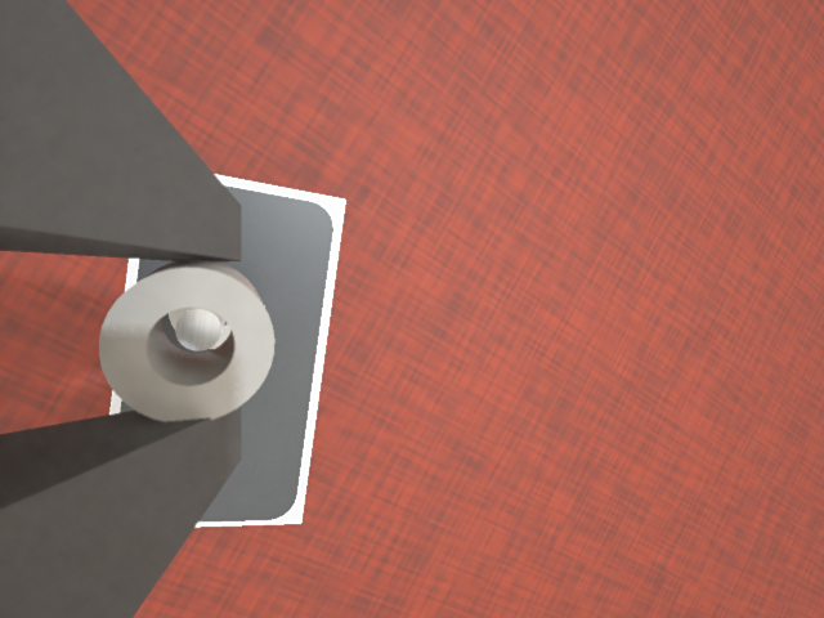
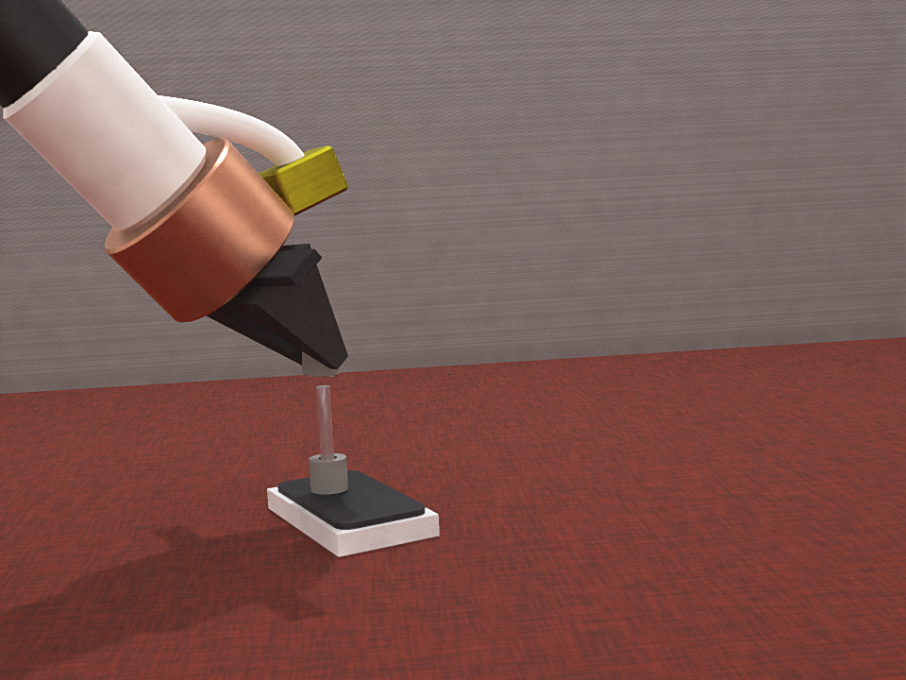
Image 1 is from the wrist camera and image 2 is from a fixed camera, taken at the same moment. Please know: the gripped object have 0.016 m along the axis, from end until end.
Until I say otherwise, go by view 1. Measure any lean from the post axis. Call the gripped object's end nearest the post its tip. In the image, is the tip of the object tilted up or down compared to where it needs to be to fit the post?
up

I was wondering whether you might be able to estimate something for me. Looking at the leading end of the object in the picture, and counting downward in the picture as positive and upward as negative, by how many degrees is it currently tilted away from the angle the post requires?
-3°

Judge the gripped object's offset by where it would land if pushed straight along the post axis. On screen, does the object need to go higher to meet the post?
No

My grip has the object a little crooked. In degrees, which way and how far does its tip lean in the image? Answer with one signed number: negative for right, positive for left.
2°

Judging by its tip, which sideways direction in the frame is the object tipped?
Left
